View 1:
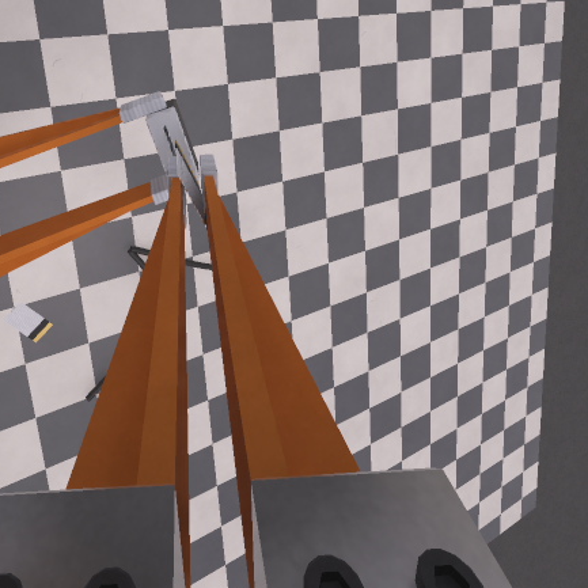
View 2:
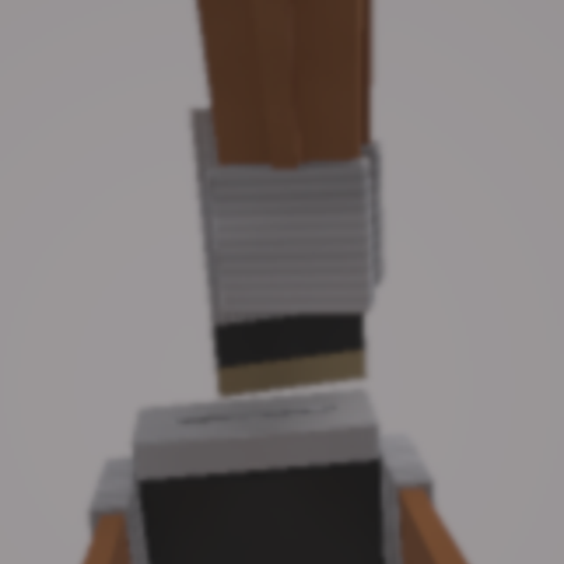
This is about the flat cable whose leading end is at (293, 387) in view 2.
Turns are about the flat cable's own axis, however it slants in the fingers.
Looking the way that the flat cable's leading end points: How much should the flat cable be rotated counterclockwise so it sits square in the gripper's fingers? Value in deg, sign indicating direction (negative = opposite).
-22.5
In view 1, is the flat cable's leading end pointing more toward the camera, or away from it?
Away
